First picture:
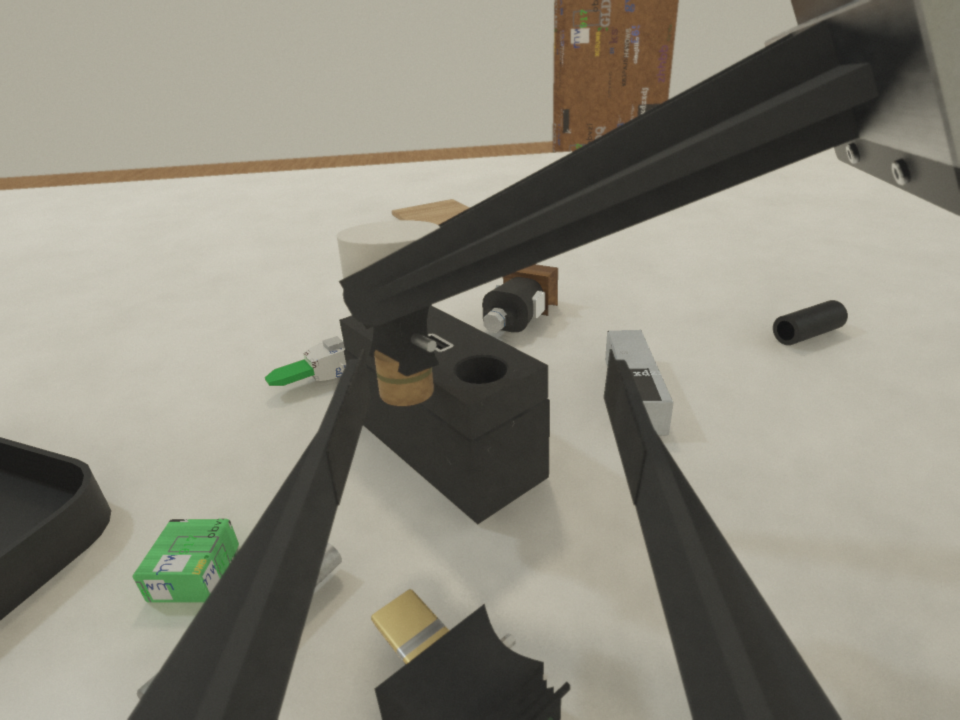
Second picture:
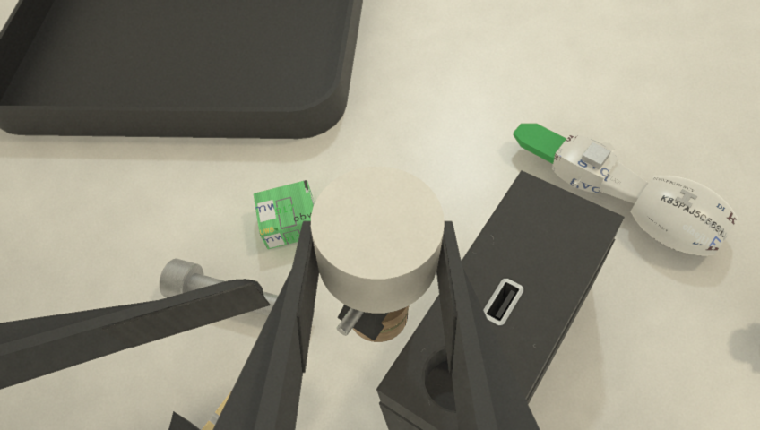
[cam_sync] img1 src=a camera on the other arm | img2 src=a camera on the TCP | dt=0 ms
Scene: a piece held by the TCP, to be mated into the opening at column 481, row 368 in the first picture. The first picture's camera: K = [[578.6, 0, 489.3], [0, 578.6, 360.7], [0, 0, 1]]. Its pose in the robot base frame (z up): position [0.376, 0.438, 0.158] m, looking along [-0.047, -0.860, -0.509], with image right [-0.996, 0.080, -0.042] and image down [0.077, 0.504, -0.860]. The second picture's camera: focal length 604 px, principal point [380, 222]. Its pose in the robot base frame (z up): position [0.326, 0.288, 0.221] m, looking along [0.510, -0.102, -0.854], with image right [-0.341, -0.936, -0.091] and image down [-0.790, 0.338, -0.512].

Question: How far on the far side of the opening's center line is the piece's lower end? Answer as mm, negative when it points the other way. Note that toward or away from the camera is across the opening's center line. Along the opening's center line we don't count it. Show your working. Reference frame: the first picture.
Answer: The first picture: lower end at [407, 393], opening at [481, 368]
The second picture: lower end at [378, 315], opening at [456, 377]
Let g be the gap along the axis, d the offset away from the first picture's camera, and s the offset to the right in the first picture
s ≈ -25.6 mm
In the first picture it looks -6.6 mm out along the axis: 0.85 g + 0.52 d + 0.04 s = -6.6
In the second picture it looks -24.0 mm across the axis (right is positive): 0.87 d + 0.48 s = -24.0
Solving: g = 1.7 mm, d = -13.5 mm
Answer: -13.5
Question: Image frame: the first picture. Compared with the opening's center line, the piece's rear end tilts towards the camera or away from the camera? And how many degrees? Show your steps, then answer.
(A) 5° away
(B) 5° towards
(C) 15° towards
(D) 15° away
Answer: Lower end at [407, 393]
50 mm back along its center line: [390, 241]
If it were straight, that would be at [386, 245]
The difference has a component of 5.3 px away from the camera
At about 1.15 px/mm, that's 5.3 / 1.15 = 4.6 mm
Its rear end leans asin(4.6 / 50) = 5° that way, so its lower end points towards the camera
Answer: A
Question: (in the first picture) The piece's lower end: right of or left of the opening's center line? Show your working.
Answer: Lower end at [407, 393], opening at [481, 368]
Gap along the axis ≈ 1.4 mm
Pushed straight in, it lands at [407, 396]
Its miss has a component of 75.8 px left
Scale that way ≈ 2.96 px/mm
Offset = 75.8 / 2.96 = 25.6 mm
Answer: left
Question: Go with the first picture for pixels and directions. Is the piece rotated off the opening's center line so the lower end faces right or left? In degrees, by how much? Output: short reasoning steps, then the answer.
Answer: Lower end at [407, 393]
50 mm back along its center line: [390, 241]
If it were straight, that would be at [386, 245]
The difference has a component of 2.7 px right
At about 3.54 px/mm, that's 2.7 / 3.54 = 0.8 mm
Its rear end leans asin(0.8 / 50) = 1° that way, so its lower end points left
Answer: left, 1°
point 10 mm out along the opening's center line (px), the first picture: [479, 343]
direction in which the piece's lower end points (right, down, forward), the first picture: [0.04, 0.90, 0.43]
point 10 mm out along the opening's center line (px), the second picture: [457, 366]
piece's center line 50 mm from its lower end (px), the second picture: [377, 226]
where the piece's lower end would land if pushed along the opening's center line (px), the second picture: [378, 317]
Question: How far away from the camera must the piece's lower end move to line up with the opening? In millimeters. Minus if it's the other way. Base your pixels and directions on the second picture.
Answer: -20.5
